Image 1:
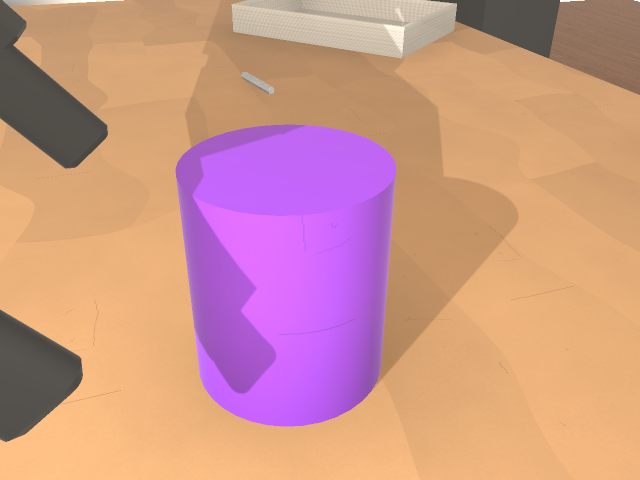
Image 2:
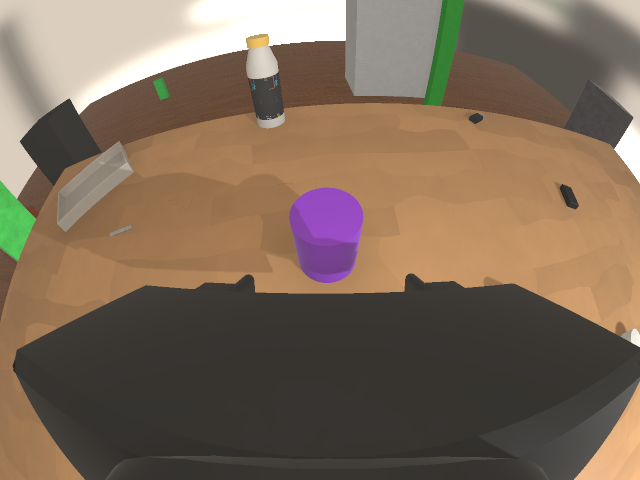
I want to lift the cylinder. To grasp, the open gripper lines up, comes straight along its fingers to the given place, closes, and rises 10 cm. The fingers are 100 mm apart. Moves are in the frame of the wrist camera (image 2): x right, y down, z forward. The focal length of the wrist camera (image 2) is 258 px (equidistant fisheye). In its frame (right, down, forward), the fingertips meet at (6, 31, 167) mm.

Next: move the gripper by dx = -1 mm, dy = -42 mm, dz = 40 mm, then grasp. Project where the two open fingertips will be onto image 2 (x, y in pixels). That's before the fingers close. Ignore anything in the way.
(265, 227) and (388, 226)

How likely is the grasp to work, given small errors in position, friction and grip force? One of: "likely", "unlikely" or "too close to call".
likely
